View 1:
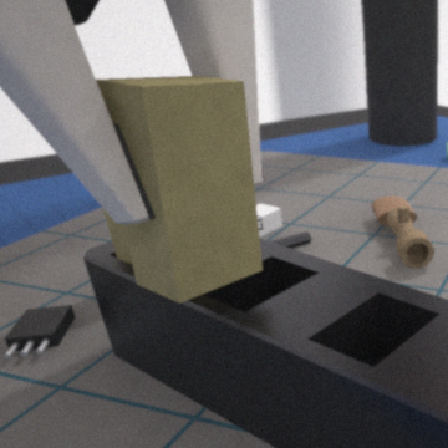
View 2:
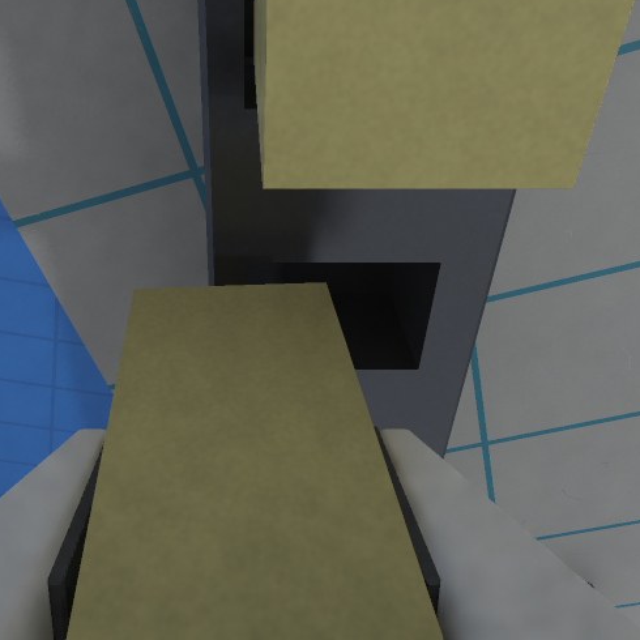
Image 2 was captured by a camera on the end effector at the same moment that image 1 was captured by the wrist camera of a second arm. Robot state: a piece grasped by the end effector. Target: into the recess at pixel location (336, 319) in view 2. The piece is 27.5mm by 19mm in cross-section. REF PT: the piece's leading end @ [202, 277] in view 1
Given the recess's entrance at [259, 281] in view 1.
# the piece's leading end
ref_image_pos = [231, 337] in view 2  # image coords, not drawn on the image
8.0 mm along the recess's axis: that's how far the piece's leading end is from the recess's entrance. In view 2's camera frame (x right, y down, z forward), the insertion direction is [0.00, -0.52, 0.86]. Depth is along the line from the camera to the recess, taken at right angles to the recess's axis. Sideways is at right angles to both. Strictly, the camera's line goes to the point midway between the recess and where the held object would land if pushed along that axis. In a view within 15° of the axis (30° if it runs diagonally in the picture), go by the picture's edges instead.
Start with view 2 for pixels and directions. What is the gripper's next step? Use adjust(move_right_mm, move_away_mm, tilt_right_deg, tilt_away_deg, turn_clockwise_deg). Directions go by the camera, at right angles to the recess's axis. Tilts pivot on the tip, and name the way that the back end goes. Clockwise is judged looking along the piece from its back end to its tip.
adjust(16.8, 4.8, -3, 0, 0)

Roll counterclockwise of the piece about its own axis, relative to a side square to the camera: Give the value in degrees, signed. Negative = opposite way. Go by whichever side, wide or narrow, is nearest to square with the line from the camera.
-2
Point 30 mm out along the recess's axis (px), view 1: [245, 189]
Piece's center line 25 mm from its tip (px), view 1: [189, 191]
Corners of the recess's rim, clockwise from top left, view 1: [194, 291], [271, 256], [319, 272], [244, 312]
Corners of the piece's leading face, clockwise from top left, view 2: [134, 288], [325, 282], [317, 380], [145, 387]
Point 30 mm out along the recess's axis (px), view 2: [371, 471]
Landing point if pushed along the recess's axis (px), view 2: [232, 305]
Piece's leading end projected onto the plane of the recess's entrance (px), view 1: [207, 301]

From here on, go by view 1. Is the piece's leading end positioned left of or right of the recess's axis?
Left

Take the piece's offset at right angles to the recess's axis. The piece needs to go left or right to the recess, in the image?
Right

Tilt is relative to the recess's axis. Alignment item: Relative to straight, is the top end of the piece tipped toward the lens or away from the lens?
The top end is tipped 2° away from the lens.
